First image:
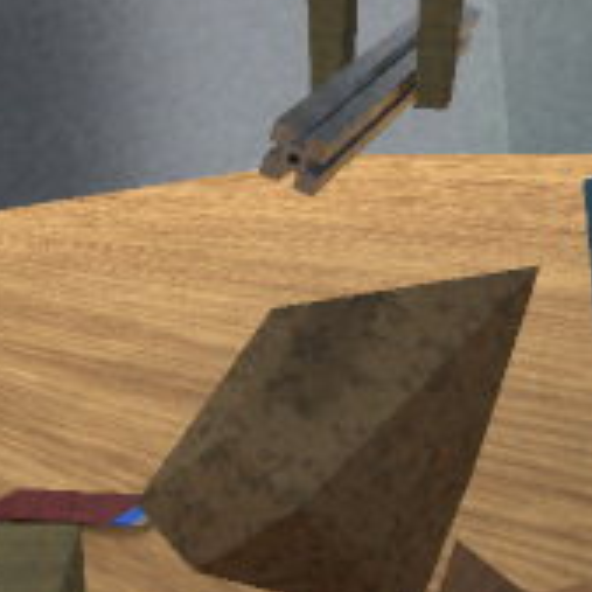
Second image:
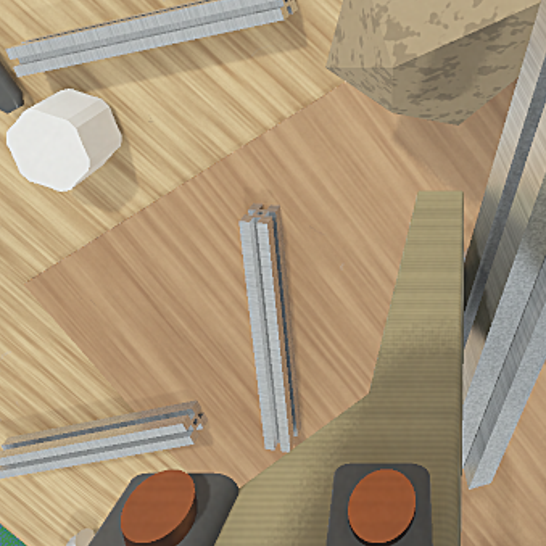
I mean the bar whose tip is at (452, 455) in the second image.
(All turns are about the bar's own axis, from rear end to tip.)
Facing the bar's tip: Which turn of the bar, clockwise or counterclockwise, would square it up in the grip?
counterclockwise
